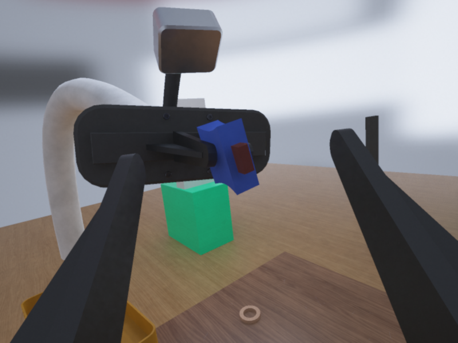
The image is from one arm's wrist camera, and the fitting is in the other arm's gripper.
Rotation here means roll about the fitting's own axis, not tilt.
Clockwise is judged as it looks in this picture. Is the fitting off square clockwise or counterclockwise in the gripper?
Counterclockwise
